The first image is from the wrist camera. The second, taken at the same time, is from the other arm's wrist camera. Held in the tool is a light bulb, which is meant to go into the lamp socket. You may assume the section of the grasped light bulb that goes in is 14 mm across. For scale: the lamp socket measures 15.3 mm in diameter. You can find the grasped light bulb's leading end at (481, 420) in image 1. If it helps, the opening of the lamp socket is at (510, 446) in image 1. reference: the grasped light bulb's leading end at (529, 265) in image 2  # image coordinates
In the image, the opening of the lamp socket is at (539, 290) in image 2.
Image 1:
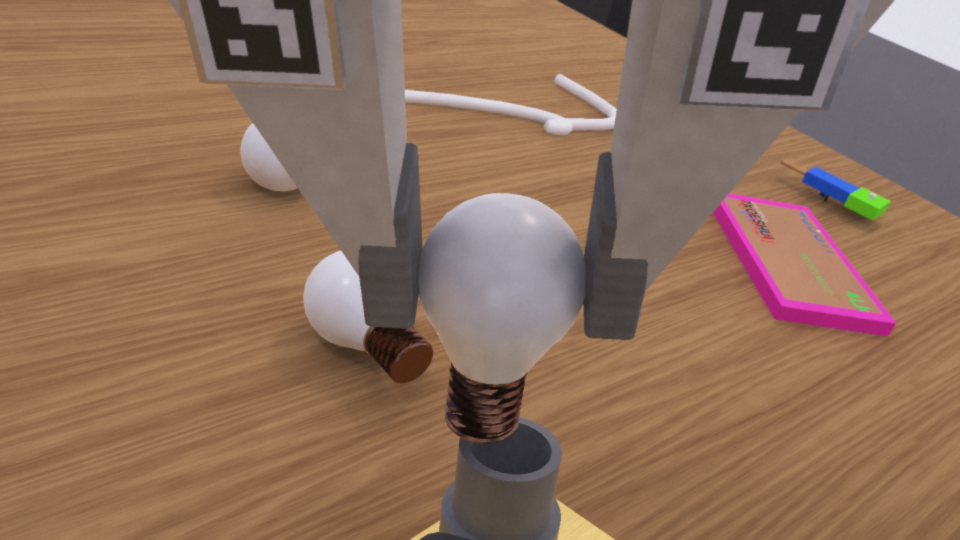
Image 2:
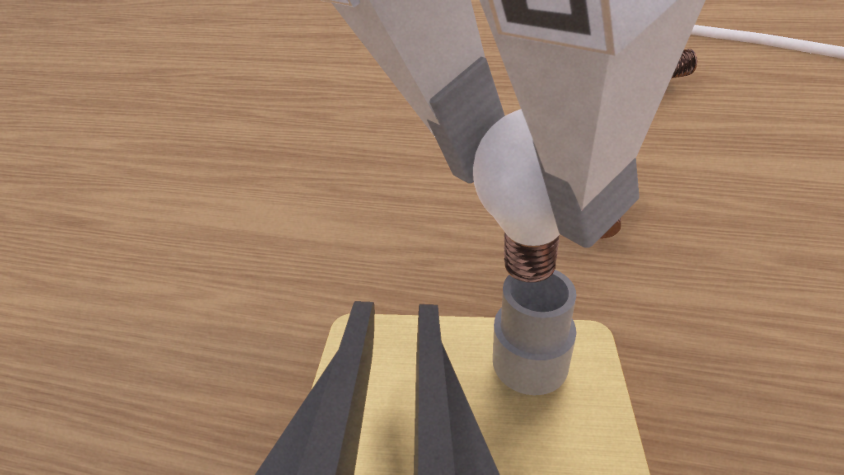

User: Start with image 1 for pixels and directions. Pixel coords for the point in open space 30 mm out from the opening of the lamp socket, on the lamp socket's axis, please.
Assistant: (531, 305)

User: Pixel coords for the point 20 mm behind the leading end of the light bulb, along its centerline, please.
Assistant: (494, 331)

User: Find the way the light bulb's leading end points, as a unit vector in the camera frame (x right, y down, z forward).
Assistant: [-0.11, 0.86, 0.50]

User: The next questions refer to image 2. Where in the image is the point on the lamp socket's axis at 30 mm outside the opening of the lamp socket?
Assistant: (550, 197)

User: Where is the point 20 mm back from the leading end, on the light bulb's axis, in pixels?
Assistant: (532, 207)

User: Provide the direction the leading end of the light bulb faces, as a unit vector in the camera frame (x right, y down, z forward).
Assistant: [0.12, 0.73, 0.67]

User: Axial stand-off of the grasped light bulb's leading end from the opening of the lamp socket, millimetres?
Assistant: 3.6 mm

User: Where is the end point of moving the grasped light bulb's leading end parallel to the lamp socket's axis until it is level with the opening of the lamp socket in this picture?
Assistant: (528, 274)

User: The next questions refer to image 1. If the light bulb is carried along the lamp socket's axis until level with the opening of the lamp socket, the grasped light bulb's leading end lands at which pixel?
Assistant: (479, 435)

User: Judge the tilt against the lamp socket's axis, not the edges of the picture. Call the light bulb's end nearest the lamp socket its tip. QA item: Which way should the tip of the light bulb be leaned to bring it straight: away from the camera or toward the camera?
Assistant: The tip should be leaned 4° toward the camera.

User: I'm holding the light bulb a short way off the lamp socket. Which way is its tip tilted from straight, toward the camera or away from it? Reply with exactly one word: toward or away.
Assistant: away

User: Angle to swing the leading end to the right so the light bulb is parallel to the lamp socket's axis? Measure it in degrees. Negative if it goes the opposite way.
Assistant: +1

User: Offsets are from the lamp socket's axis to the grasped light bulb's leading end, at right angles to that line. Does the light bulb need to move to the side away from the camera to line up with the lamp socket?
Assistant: No

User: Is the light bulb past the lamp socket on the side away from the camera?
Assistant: Yes

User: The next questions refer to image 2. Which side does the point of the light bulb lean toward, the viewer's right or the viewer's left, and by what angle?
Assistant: The viewer's right, 2°
